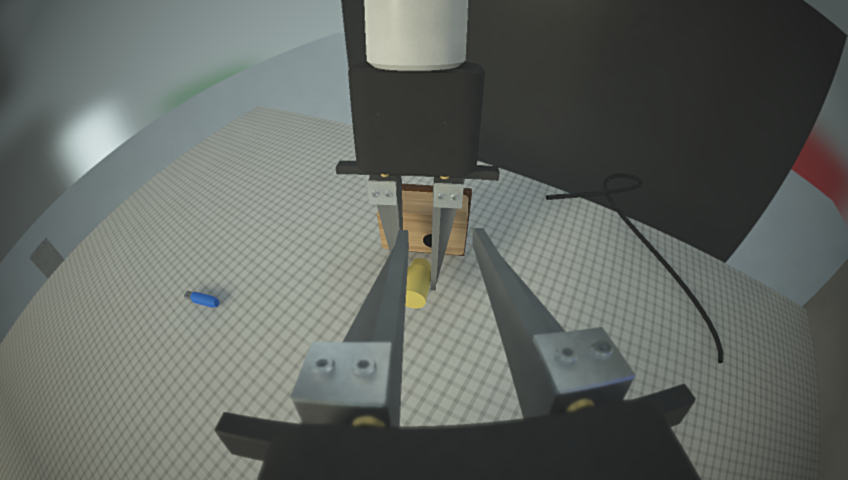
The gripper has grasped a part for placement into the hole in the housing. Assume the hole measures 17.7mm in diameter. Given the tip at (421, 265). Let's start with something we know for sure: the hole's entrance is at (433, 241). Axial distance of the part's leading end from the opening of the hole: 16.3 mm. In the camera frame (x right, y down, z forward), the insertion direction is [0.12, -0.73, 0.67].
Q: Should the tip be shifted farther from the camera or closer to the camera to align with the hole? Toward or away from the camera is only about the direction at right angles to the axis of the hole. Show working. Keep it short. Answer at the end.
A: Tip at (421, 265), hole at (433, 241)
Gap along the axis ≈ 16.3 mm
Pushed straight in, it lands at (423, 249)
Its miss has a component of 10.1 px farther from the camera
Scale that way ≈ 0.79 px/mm
Offset = 10.1 / 0.79 = 12.8 mm
Final answer: closer
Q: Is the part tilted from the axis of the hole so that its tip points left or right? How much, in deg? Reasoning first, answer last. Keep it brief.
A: Tip at (421, 265)
30 mm back along its center line: (413, 293)
If it were straight, that would be at (416, 295)
The difference has a component of 3.3 px left
At about 1.32 px/mm, that's 3.3 / 1.32 = 2.5 mm
Its rear end leans asin(2.5 / 30) = 5° that way, so its tip points right
Final answer: right, 5 deg
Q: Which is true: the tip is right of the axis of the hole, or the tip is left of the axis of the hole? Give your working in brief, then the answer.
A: Tip at (421, 265), hole at (433, 241)
Gap along the axis ≈ 16.3 mm
Pushed straight in, it lands at (423, 249)
Its miss has a component of 8.2 px left
Scale that way ≈ 1.2 px/mm
Offset = 8.2 / 1.2 = 6.8 mm
Final answer: left
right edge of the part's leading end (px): (431, 267)
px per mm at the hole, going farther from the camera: 0.8
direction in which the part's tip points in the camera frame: [0.19, -0.67, 0.72]
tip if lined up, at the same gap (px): (431, 256)
